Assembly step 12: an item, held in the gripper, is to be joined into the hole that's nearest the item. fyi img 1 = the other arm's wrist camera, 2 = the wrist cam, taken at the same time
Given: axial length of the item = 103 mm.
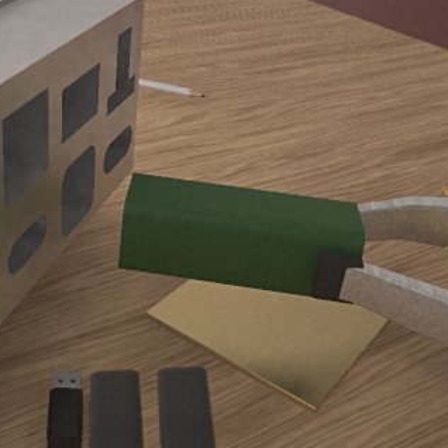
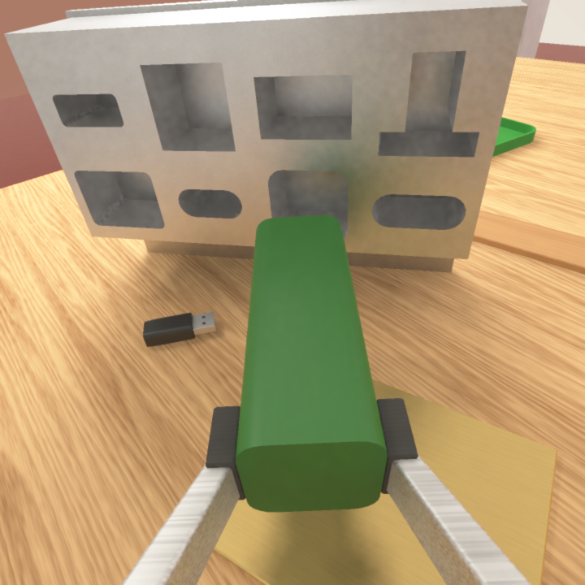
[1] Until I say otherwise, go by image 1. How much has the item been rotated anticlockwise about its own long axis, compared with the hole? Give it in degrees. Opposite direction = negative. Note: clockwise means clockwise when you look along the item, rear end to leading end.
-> -1

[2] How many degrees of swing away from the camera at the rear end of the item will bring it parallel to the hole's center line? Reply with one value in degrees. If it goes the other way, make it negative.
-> -12

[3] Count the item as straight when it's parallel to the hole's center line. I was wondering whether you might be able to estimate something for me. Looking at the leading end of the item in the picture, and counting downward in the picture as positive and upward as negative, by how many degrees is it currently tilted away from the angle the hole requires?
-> +6°

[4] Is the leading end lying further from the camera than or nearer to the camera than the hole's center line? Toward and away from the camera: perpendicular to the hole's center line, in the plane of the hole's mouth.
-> further

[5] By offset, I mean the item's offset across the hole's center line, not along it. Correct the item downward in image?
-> No
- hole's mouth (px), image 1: (78, 191)
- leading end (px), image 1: (126, 219)
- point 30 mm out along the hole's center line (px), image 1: (138, 205)
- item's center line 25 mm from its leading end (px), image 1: (179, 227)
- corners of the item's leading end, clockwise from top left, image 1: (134, 167), (128, 232), (117, 274), (123, 204)
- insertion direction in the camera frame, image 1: [-0.93, -0.22, 0.30]
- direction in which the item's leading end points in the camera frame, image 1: [-0.99, -0.14, 0.10]
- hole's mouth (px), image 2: (308, 208)
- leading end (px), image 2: (299, 252)
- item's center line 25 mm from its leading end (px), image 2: (301, 288)
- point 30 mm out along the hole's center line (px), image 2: (295, 242)
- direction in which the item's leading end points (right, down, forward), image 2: [-0.02, -0.65, 0.76]
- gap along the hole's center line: 24.5 mm
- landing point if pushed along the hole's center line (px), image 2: (309, 224)
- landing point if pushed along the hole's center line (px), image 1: (78, 207)
